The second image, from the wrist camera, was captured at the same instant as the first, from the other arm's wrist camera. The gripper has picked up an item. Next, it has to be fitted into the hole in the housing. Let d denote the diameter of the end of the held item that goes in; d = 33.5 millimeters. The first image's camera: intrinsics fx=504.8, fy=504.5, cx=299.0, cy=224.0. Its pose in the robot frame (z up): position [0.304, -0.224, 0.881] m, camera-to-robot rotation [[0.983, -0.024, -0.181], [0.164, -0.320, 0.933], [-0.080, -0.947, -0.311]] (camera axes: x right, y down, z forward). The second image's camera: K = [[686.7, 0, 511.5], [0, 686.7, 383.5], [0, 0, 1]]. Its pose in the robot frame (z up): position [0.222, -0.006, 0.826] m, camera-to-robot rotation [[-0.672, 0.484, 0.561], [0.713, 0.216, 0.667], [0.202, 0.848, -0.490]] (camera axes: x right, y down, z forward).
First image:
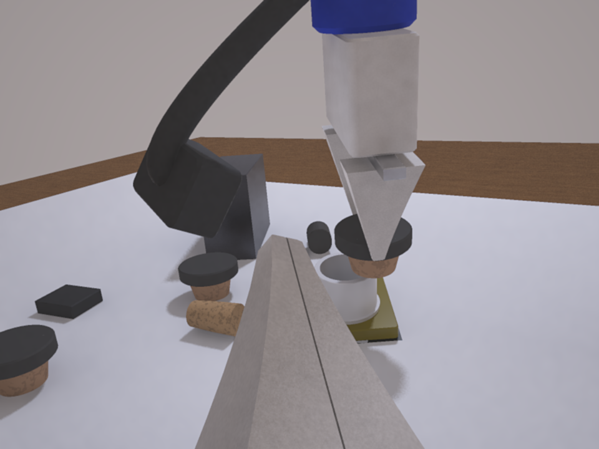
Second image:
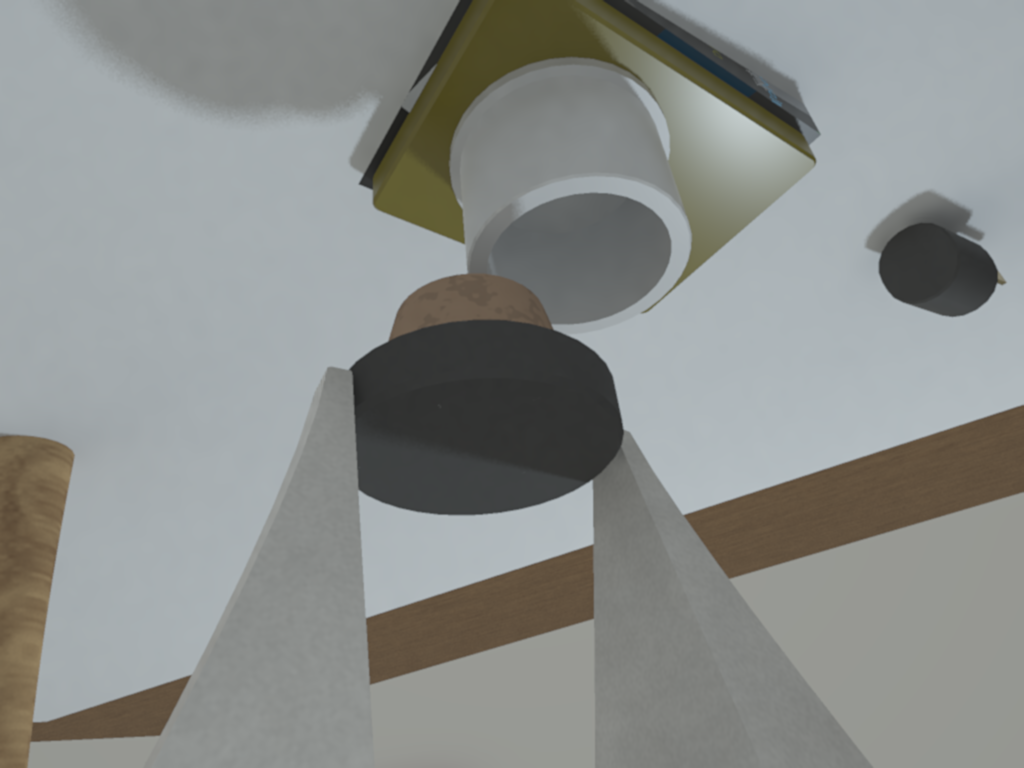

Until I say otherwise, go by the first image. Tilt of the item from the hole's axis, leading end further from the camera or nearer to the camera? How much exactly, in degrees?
0.0°
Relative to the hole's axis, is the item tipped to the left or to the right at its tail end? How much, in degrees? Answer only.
0.0°
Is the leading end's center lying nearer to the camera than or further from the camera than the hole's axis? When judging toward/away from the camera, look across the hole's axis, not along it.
nearer
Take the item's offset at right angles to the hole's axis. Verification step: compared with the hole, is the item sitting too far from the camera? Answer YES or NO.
NO
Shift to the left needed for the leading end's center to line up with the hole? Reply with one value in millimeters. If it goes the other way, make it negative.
18.1
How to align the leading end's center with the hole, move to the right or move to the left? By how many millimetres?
left, 18.1 mm
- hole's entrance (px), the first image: (345, 266)
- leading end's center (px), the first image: (373, 266)
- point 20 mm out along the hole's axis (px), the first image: (343, 240)
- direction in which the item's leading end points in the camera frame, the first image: [0.08, 0.90, 0.44]
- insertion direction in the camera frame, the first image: [0.08, 0.90, 0.44]
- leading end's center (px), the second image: (470, 326)
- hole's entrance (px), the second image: (579, 265)
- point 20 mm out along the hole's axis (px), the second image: (596, 353)
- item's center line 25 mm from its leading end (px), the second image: (479, 444)
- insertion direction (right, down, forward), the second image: [-0.09, -0.82, 0.56]
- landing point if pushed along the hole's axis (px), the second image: (468, 297)
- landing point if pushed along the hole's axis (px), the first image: (373, 275)
